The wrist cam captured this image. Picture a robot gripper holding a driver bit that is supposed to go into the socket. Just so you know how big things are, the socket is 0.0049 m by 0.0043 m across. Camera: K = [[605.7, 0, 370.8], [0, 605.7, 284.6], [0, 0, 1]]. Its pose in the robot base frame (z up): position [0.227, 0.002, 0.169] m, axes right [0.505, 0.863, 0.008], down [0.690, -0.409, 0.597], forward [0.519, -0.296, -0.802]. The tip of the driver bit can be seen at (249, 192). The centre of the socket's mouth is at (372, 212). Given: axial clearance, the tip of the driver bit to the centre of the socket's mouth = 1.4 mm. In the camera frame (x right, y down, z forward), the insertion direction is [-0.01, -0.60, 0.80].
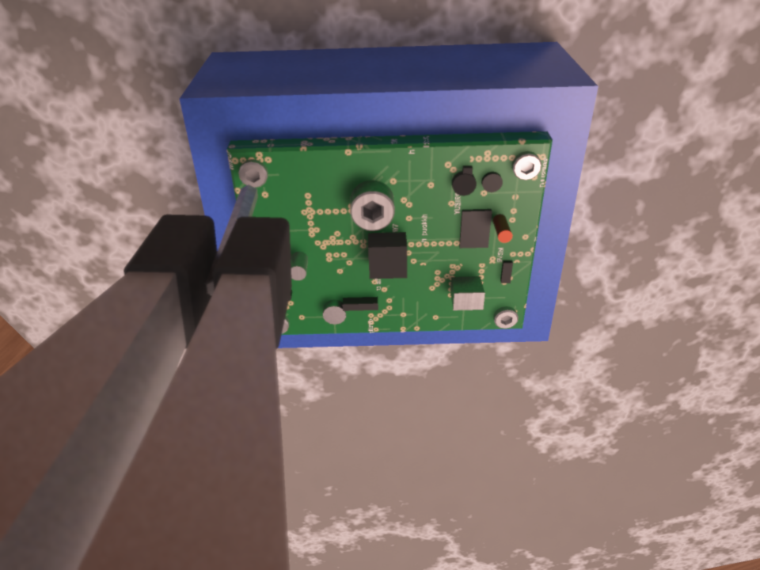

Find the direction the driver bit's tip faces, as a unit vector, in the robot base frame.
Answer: [0.05, -0.05, -1.00]
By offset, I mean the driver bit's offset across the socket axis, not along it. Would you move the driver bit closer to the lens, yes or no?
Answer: No
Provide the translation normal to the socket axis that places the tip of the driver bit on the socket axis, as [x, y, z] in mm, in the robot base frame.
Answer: [18.9, 20.5, 0.0]
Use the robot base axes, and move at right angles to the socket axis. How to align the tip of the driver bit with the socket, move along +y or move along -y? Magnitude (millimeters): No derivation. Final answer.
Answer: +y, 20.5 mm
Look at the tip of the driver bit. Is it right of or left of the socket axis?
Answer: left
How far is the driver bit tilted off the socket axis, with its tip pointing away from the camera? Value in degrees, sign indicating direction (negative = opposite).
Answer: 4
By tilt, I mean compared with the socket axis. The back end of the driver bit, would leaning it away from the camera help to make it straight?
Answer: Yes
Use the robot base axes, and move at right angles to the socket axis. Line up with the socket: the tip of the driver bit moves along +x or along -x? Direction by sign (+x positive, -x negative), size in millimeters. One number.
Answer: 18.9
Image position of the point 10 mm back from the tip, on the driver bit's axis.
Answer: (242, 212)
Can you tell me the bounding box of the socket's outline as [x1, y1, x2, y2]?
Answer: [363, 203, 381, 221]
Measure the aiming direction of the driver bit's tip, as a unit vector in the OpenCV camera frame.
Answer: [-0.03, -0.54, 0.84]
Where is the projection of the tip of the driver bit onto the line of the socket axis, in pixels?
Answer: (372, 215)
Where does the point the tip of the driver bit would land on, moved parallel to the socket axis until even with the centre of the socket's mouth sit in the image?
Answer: (250, 189)
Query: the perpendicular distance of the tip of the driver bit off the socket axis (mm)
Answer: 27.8 mm
